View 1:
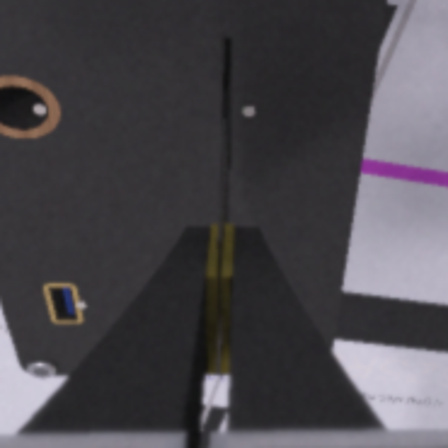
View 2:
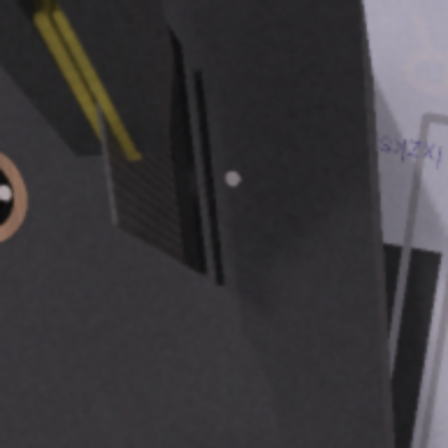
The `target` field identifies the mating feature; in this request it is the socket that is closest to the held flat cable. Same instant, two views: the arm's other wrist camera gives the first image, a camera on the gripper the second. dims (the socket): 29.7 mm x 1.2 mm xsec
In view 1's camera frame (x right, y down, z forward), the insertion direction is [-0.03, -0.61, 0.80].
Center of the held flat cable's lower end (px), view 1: [226, 144]
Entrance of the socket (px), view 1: [227, 110]
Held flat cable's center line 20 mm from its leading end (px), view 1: [223, 245]
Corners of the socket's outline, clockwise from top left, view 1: [223, 39], [230, 39], [230, 171], [224, 171]
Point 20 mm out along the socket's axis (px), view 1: [224, 199]
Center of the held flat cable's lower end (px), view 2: [192, 164]
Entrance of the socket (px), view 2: [208, 180]
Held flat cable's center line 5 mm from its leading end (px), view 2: [180, 151]
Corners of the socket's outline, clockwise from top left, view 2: [192, 70], [201, 70], [224, 284], [216, 284]
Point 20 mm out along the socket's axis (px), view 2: [162, 132]
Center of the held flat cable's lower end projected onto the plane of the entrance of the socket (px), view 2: [209, 181]
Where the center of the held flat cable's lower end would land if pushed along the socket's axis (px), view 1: [227, 110]
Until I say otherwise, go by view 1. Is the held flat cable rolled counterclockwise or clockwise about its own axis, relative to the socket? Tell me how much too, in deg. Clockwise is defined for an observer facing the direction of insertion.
0 degrees
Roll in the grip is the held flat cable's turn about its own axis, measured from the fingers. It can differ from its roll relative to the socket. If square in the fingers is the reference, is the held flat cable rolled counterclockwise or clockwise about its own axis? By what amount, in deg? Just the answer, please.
0 degrees
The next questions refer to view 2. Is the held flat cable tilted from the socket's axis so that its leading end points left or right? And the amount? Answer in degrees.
0 degrees
